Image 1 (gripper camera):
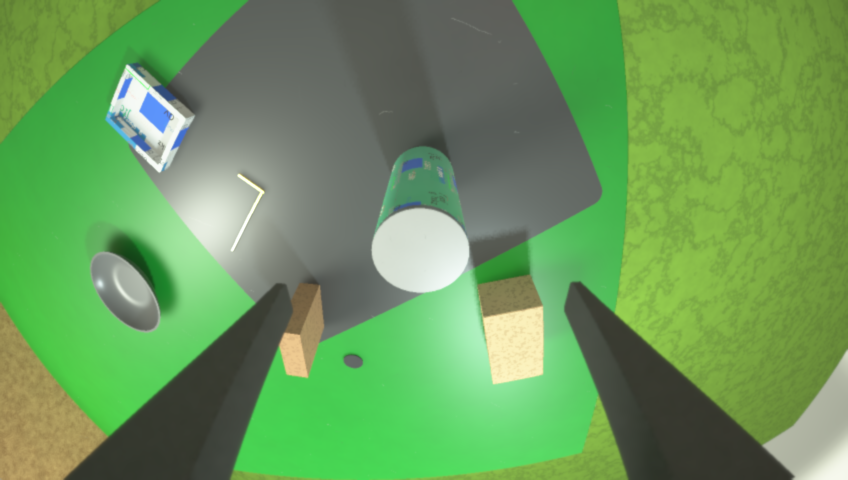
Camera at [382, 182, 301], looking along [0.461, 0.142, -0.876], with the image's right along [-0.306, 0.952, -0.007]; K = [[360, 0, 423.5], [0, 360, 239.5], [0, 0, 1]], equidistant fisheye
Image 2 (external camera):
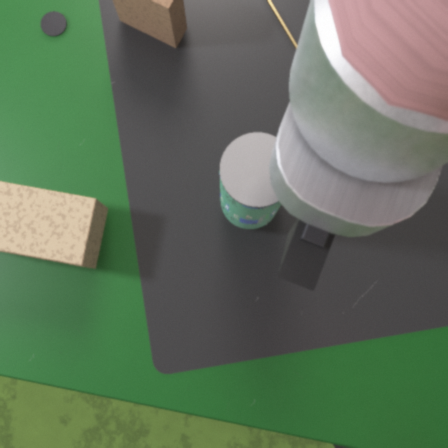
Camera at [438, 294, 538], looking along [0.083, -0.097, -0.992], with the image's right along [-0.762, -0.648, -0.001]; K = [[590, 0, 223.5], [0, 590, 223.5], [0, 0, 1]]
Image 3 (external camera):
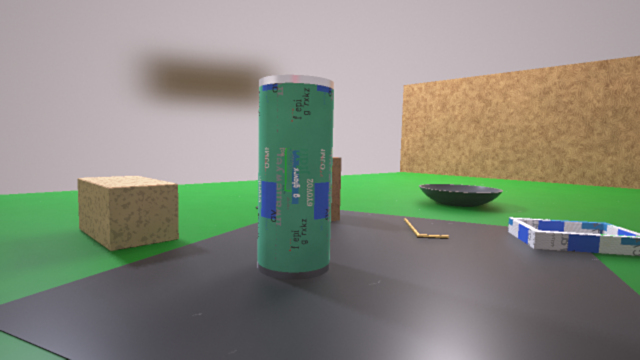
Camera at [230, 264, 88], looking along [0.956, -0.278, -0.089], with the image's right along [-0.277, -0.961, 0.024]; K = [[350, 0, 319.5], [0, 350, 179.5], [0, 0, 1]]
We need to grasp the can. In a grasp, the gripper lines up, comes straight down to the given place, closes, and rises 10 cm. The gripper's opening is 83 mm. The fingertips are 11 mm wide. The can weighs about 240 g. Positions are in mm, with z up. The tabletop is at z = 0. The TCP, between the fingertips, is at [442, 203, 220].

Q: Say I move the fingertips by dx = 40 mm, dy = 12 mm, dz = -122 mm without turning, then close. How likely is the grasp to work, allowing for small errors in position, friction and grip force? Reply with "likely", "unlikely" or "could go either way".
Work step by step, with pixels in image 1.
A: Open fingertips: [362, 231] and [491, 230]
Their height above the table: 98 mm
Way in: clear.
The fingers overlap it by 36 mm from their tips.
Width at the pads: 53 mm
Once gripped, the pads press on it head-on.
Weight: about 240 g
Center of mass: [421, 204], 5 mm horizontally from the middle of where it's gripped
The pads can hold that.
Answer: likely
